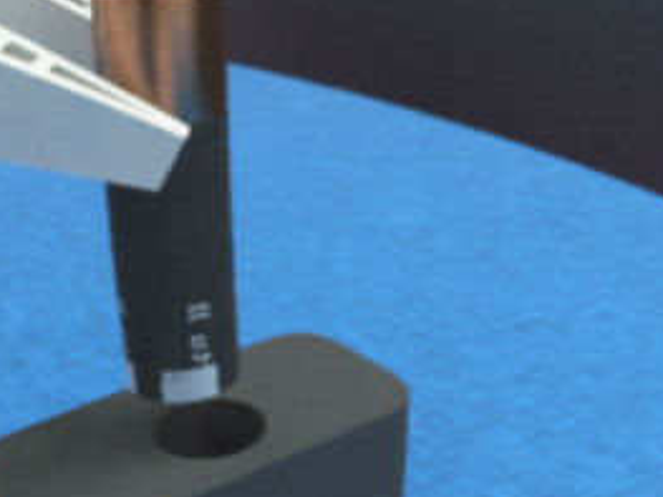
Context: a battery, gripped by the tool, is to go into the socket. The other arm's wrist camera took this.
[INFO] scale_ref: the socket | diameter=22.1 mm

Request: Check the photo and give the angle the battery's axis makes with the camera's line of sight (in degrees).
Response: 62

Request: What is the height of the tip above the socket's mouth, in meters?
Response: 0.0111

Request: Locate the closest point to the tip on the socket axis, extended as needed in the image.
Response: x=204, y=376

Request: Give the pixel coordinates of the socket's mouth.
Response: x=209, y=427

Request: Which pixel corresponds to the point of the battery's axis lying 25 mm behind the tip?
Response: x=172, y=249

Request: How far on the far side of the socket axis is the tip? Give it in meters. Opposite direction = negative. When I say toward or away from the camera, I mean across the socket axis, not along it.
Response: 0.0009

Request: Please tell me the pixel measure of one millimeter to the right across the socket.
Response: 5.2

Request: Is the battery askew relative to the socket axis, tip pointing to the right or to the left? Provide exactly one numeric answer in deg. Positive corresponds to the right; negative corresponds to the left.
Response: 0

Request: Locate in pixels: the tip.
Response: x=183, y=376

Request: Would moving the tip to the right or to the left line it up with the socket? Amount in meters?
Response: 0.0038 m right

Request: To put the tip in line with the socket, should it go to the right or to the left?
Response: Right

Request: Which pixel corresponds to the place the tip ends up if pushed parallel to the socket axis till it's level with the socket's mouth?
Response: x=189, y=427
